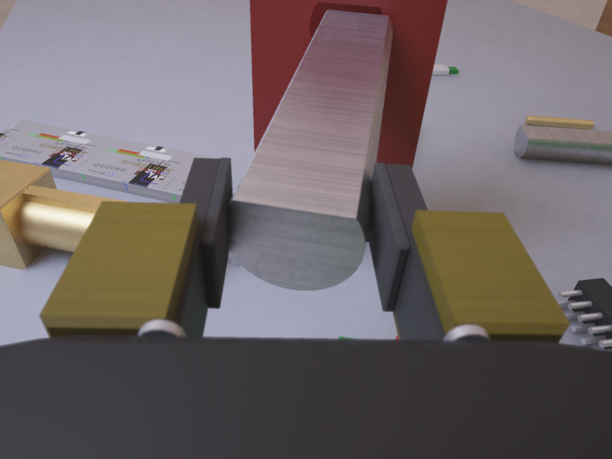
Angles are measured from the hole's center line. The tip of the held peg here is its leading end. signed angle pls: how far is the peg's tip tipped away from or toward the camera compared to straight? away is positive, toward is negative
-3°
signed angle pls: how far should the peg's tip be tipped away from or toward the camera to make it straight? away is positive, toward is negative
+3°
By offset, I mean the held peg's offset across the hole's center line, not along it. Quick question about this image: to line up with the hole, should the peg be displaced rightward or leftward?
It should be displaced leftward.
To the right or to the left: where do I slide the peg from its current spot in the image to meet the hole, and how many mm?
To the left, 4 mm
